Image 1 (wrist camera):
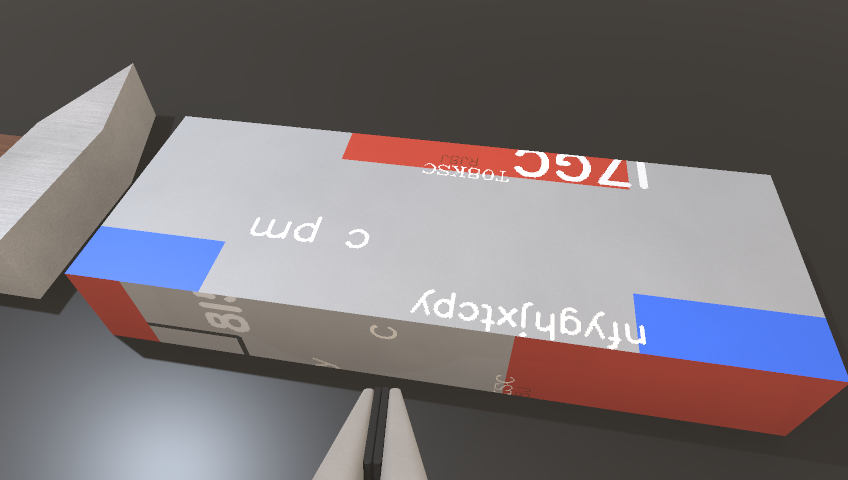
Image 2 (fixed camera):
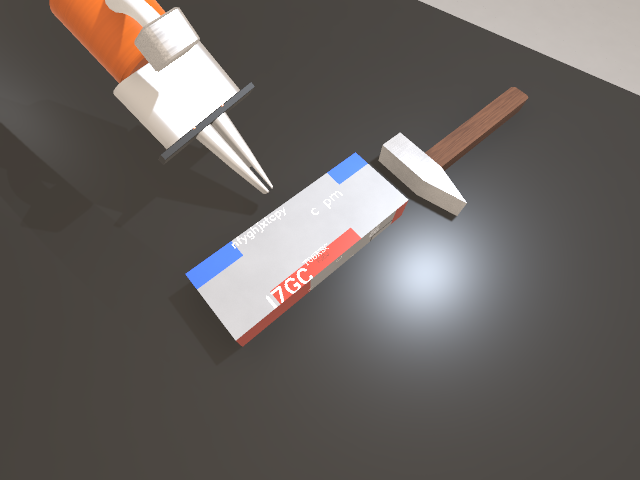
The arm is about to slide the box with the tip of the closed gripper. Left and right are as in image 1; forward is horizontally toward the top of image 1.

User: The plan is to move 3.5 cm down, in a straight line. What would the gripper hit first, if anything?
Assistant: The table
